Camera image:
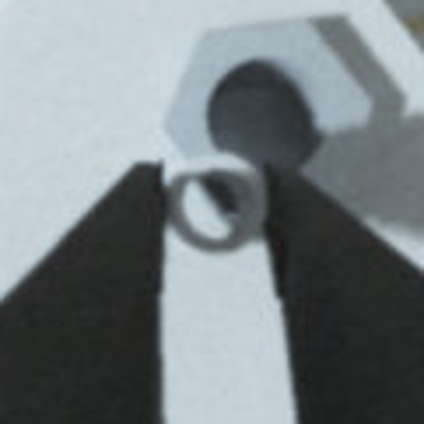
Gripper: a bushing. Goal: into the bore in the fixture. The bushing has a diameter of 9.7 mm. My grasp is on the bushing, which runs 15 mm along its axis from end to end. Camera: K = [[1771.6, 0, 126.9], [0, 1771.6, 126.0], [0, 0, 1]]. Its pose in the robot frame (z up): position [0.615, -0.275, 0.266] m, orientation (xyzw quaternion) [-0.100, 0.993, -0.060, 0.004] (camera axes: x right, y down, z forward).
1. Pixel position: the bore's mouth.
[266, 117]
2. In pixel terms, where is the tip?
[205, 209]
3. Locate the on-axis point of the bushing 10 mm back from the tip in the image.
[214, 205]
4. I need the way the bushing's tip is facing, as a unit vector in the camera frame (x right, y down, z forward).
[-0.04, 0.09, 0.99]
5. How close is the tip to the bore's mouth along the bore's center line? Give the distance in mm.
Can't tell exactly when looking along the axis: roughly 0 to 10 mm. A look from the side would settle it.
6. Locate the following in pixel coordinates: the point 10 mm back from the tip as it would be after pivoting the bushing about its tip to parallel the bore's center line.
[210, 202]
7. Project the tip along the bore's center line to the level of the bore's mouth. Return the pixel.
[205, 210]
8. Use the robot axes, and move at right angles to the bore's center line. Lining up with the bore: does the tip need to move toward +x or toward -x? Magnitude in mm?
4 mm -x
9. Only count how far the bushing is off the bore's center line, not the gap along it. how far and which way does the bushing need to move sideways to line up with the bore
6 mm right
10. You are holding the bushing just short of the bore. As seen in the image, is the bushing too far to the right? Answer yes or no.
No
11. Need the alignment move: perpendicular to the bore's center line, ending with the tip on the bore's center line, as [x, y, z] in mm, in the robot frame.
[-4.4, -10.8, 0.0]
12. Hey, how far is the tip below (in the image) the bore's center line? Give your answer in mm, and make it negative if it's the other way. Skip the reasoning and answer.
10
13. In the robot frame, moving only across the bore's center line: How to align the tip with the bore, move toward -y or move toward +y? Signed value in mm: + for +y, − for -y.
-11
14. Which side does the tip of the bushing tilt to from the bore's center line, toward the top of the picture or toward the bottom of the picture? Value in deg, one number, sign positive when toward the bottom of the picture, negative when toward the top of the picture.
-2
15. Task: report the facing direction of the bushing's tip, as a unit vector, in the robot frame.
[0.04, -0.02, -1.00]
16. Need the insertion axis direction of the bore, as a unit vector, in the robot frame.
[0.00, 0.00, -1.00]
